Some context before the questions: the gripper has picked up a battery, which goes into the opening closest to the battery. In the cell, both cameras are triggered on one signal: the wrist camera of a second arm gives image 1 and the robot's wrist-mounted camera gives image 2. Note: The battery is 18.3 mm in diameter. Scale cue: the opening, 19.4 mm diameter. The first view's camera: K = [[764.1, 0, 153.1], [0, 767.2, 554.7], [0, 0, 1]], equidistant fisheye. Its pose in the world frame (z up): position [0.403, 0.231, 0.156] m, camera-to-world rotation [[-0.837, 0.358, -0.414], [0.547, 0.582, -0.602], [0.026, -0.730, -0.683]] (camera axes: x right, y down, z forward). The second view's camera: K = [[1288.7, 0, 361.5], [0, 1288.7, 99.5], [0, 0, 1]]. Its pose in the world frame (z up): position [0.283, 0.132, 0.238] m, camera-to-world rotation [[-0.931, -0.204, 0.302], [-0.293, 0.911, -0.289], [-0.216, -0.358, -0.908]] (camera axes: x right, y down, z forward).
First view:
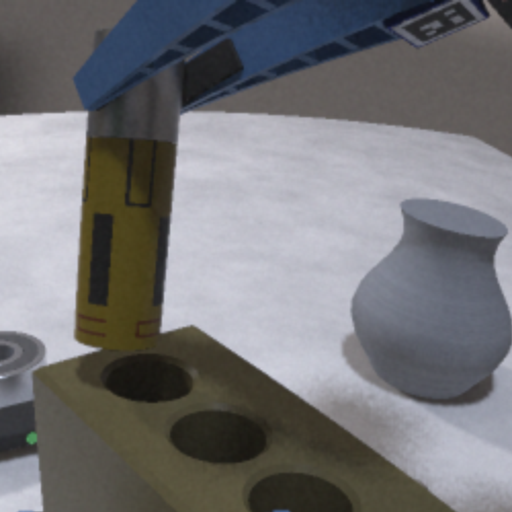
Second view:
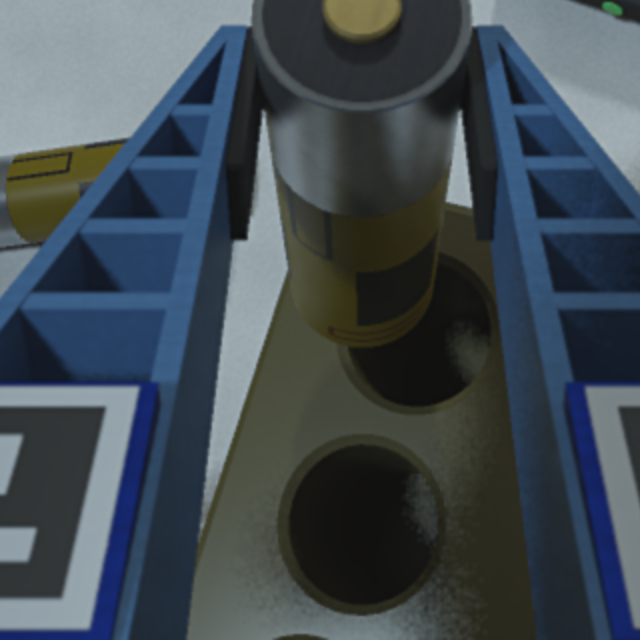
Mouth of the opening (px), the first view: [150, 376]
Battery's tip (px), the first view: [116, 341]
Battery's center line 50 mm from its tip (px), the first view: [134, 104]
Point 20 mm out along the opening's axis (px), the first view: [152, 293]
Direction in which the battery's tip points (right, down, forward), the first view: [-0.08, 0.87, 0.49]
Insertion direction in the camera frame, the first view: [-0.03, 0.73, 0.68]
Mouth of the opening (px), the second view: [416, 330]
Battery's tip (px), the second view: [361, 278]
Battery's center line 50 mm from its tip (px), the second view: [361, 96]
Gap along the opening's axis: 9 mm
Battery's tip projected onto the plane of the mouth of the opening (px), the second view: [376, 294]
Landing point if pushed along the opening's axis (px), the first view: [116, 378]

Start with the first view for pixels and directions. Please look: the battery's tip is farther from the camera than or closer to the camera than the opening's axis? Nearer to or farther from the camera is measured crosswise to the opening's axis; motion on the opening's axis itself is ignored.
Closer

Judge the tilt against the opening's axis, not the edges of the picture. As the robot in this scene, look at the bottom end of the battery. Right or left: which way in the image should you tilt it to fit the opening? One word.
right

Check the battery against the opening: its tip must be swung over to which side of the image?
Right

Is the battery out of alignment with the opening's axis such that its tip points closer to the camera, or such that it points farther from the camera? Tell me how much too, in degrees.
Closer, 13 deg

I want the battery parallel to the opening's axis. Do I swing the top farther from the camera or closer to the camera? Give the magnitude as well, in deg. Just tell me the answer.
Closer, 13 deg

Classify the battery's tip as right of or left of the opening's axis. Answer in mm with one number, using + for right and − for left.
-7

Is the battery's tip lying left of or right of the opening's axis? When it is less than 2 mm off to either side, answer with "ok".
Left

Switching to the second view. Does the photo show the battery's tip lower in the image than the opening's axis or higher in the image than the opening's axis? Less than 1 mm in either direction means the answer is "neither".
Higher

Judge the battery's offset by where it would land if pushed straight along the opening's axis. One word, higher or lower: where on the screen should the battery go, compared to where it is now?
lower
